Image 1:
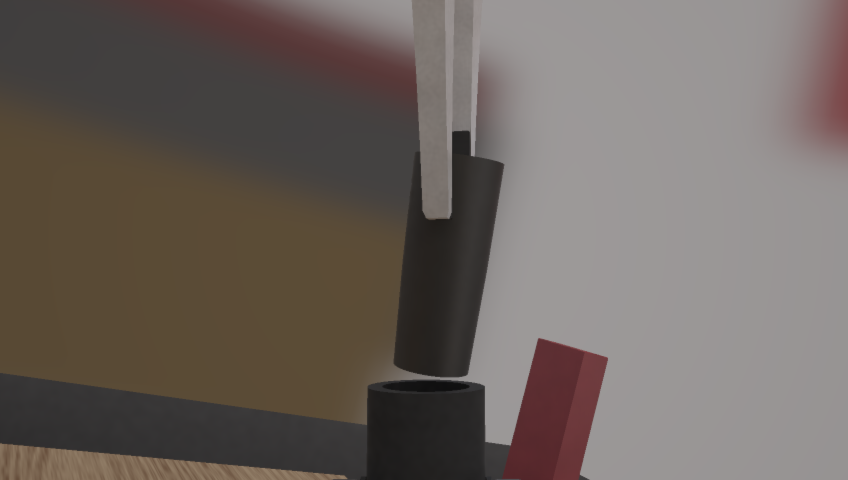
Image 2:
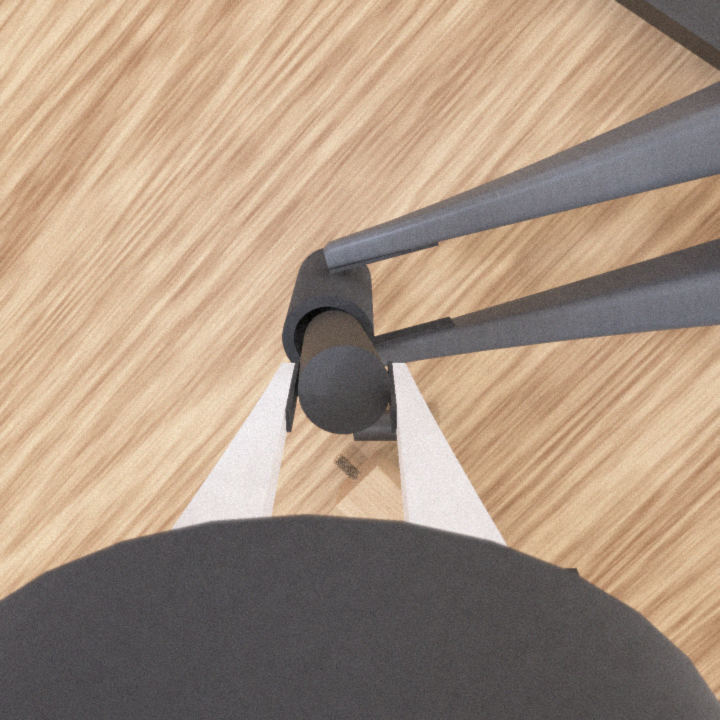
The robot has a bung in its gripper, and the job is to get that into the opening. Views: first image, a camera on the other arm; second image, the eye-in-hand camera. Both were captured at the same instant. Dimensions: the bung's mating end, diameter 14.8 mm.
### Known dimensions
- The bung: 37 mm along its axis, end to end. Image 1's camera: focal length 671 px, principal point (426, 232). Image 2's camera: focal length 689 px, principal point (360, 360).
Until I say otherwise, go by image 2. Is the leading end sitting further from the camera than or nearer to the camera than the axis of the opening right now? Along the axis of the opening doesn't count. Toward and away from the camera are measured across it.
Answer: Nearer
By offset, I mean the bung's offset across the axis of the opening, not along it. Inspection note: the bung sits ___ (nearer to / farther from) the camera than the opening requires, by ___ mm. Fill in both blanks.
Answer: Nearer to, 1 mm
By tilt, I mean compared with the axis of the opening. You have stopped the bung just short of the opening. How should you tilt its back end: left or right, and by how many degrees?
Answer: Left, 3.8°
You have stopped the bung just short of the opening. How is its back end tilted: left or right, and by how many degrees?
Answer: Right, 3.8°
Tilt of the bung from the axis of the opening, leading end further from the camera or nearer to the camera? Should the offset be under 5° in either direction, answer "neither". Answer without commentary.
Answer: Further
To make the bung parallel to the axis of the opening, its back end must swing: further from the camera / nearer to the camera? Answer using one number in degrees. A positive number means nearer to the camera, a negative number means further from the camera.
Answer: -9.7
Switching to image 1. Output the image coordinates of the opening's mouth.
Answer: (426, 386)
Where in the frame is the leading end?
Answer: (430, 367)
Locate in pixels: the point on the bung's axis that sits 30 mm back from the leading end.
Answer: (454, 196)
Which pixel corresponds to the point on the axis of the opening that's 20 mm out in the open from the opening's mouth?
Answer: (426, 272)
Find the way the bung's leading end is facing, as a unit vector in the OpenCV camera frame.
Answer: [-0.14, 0.99, 0.02]
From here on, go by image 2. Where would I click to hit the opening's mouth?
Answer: (328, 338)
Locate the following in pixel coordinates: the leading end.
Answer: (334, 339)
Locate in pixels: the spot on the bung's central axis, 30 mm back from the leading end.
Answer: (342, 379)
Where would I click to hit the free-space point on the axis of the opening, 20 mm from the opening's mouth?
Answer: (323, 378)
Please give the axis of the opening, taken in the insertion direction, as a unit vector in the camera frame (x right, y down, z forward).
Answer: [0.00, -0.41, 0.91]
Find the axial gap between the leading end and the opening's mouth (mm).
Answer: 3 mm
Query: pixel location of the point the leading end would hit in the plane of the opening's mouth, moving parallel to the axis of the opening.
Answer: (334, 334)
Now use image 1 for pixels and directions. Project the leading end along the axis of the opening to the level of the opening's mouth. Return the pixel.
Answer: (430, 387)
